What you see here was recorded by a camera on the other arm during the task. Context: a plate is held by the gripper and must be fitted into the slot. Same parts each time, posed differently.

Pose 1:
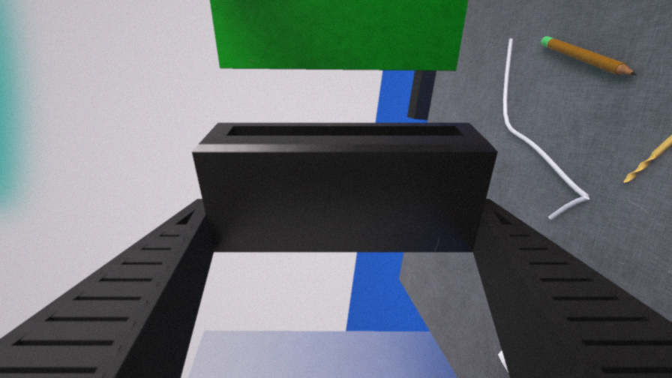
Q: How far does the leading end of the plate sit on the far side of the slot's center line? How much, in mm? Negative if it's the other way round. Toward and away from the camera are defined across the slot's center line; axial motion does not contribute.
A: 6.6
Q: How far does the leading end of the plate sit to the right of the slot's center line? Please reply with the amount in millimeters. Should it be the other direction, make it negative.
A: -1.8
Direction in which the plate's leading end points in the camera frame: [-0.01, 0.88, 0.48]
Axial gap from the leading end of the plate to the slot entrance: 14.4 mm

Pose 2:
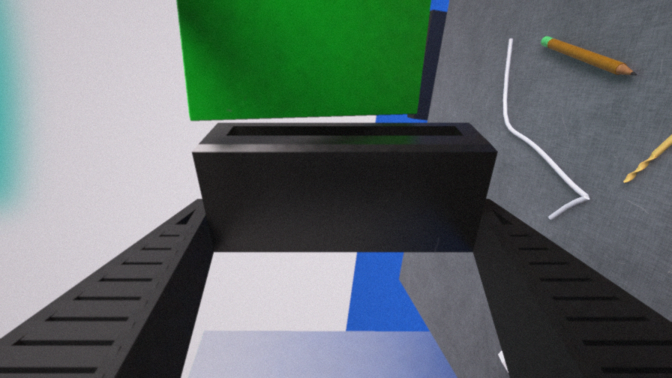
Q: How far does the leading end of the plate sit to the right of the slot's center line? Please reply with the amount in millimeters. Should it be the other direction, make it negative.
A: -7.6
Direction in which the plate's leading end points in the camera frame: [-0.04, 0.93, 0.36]
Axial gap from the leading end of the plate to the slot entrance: 4.1 mm

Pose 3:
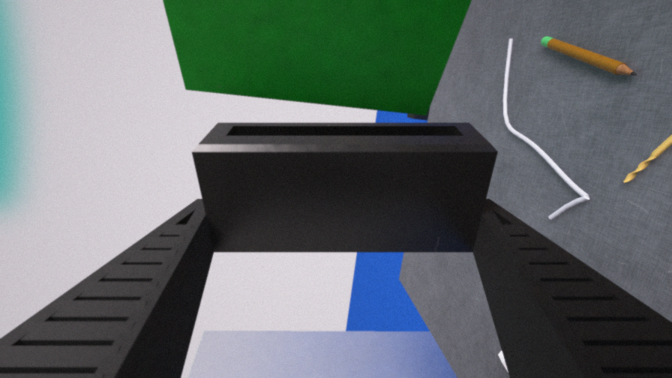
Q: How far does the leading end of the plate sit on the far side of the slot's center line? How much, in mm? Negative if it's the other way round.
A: 1.2
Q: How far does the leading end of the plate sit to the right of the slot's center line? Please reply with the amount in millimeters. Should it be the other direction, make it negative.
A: -8.7
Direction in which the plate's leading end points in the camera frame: [-0.11, 0.64, 0.76]
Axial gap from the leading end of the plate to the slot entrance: 8.7 mm

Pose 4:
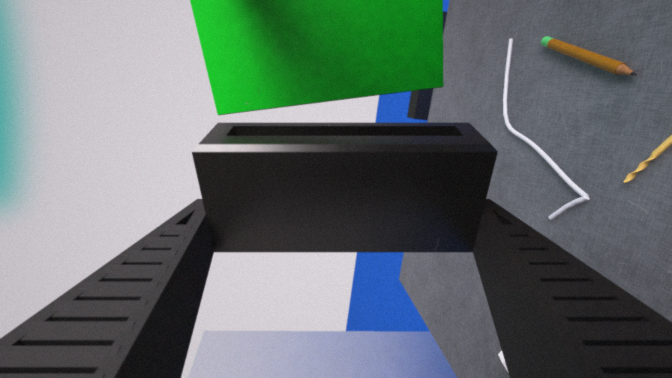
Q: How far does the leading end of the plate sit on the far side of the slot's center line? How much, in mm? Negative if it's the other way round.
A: 6.1
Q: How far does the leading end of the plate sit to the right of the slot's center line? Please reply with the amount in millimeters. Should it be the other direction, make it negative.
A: -4.0
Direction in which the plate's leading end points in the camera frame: [0.12, 0.93, 0.36]
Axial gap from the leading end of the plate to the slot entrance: 6.3 mm

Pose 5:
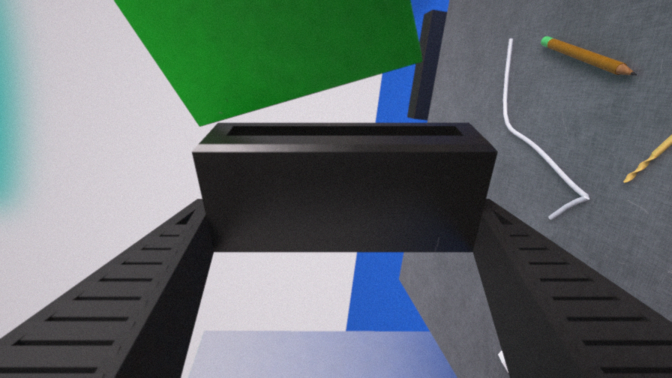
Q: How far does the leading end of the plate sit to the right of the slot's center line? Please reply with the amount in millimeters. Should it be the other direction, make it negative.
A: -10.8
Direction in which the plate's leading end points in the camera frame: [0.34, 0.74, 0.58]
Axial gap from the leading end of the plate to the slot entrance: 9.8 mm

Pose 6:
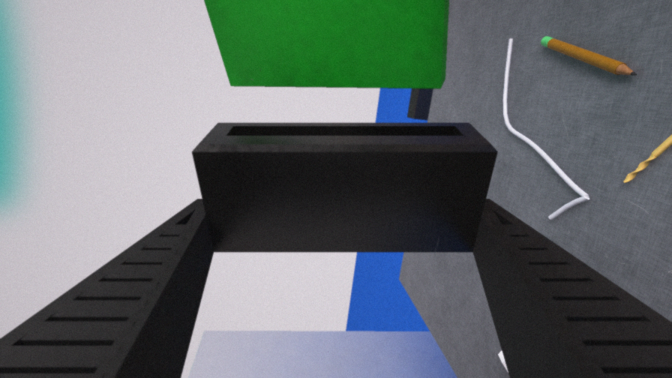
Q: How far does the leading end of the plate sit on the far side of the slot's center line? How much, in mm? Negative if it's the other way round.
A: 6.3
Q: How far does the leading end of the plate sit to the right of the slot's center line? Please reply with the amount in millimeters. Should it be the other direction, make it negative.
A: -4.5
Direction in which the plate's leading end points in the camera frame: [0.13, 0.81, 0.57]
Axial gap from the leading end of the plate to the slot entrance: 10.5 mm

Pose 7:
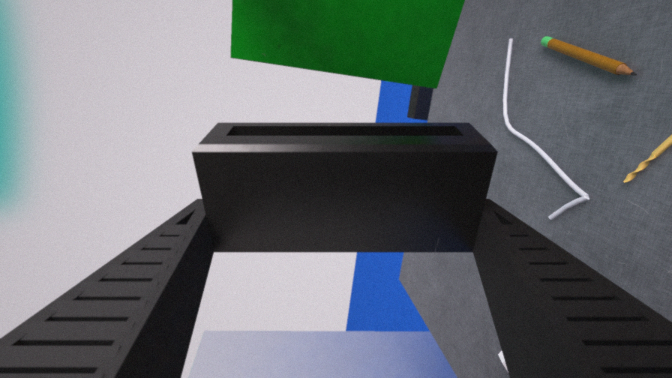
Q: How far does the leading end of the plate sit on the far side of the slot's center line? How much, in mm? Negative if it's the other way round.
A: 15.4
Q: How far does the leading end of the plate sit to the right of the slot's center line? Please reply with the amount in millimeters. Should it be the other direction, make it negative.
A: -1.5
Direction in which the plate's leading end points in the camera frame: [-0.18, 0.86, 0.47]
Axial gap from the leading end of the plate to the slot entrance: 11.6 mm

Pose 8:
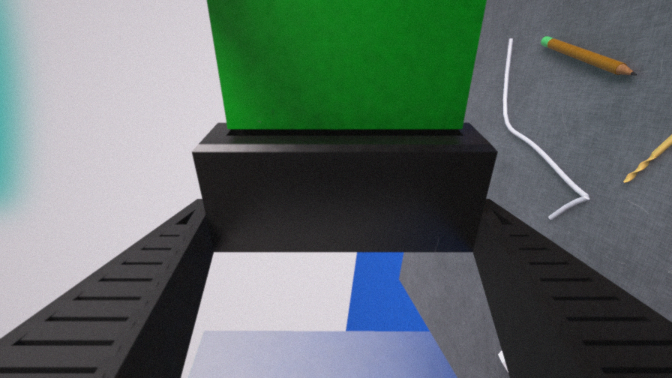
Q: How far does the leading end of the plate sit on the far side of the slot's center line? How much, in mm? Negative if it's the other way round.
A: 0.0
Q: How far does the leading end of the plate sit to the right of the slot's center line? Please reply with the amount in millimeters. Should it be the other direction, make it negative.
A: 0.0
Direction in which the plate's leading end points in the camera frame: [0.00, 0.87, 0.49]
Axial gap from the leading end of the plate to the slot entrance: 1.4 mm
